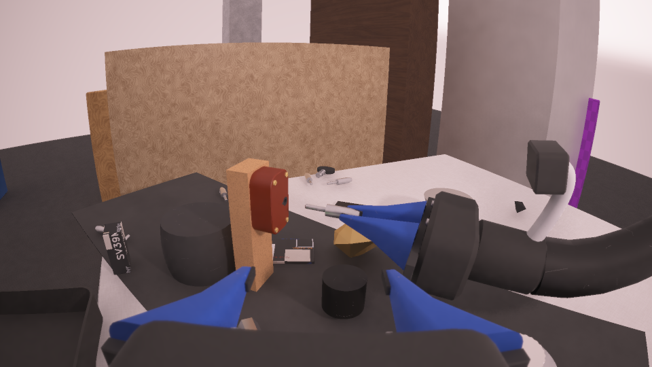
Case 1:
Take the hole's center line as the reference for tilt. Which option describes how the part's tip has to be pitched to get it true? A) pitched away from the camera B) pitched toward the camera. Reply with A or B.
A
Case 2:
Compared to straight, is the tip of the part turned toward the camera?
Yes
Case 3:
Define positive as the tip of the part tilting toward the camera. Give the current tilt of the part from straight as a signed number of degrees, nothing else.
6
